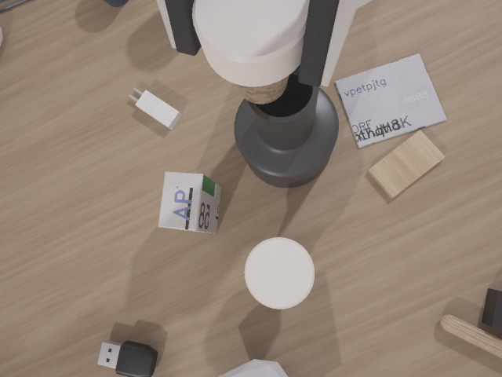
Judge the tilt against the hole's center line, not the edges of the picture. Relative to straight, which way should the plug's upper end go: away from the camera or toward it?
Its upper end should go toward the camera.
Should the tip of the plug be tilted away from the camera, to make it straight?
Yes
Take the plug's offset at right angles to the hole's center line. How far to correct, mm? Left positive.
-7 mm
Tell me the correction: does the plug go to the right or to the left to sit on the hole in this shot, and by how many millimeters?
To the right, 7 millimeters
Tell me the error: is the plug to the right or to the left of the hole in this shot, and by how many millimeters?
To the left, 7 millimeters
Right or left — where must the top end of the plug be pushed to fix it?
It must be pushed to the left.
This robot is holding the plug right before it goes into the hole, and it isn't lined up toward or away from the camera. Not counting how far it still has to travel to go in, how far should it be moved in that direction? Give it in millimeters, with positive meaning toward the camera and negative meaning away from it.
+2 mm
